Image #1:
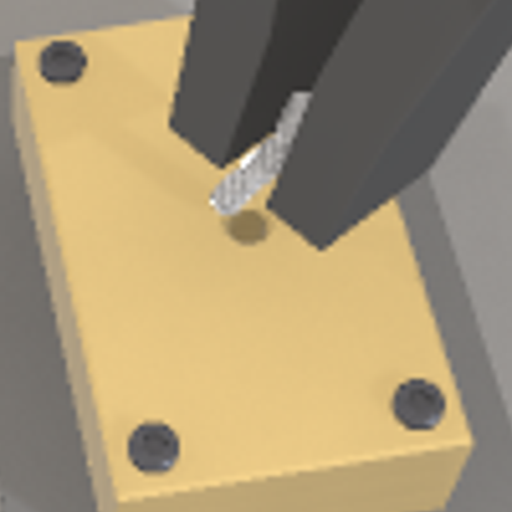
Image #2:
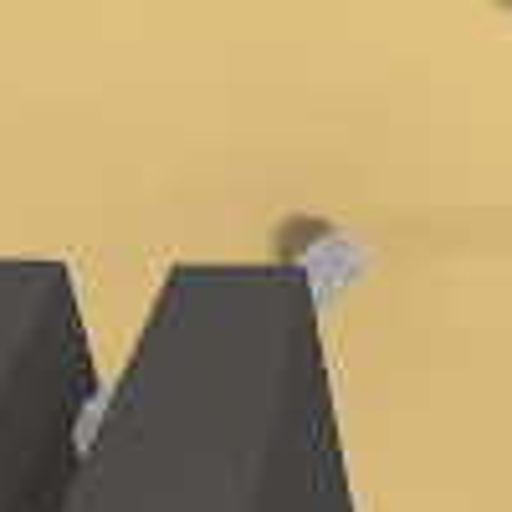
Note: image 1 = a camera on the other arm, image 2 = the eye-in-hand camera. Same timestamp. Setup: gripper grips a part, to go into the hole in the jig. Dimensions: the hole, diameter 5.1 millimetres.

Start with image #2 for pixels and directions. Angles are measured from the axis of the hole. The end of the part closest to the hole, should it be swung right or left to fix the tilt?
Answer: It should be swung left.
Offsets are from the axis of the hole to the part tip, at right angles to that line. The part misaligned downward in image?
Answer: No
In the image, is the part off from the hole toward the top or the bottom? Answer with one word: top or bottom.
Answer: top
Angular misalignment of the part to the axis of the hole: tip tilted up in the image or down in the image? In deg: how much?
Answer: Can't tell exactly from this view: probably between 12.0° up and 16.0° down. A closer look or another angle would help.
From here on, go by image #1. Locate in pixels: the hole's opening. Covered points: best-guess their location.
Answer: (247, 222)
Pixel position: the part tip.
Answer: (224, 201)
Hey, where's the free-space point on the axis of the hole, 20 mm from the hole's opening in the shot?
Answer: (264, 135)
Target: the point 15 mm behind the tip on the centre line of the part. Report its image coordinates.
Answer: (273, 155)
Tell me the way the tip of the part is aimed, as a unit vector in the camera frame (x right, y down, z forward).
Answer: [-0.27, 0.32, 0.91]
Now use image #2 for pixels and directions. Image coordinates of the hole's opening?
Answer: (307, 255)
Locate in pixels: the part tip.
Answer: (342, 255)
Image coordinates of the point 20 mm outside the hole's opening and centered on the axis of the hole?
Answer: (229, 372)
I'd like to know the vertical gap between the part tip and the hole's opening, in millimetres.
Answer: 2.5
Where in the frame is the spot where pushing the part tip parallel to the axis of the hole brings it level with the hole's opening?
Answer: (350, 242)
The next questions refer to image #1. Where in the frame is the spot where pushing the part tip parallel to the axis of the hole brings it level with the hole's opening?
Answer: (222, 211)
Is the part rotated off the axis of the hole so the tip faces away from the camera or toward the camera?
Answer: Away
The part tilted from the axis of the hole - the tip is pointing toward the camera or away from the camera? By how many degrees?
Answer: 5.2° away
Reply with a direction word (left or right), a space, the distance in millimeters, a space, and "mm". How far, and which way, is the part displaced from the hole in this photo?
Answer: left 3.3 mm
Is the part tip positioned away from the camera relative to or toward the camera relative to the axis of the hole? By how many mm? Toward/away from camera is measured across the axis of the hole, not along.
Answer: 0.9 mm away
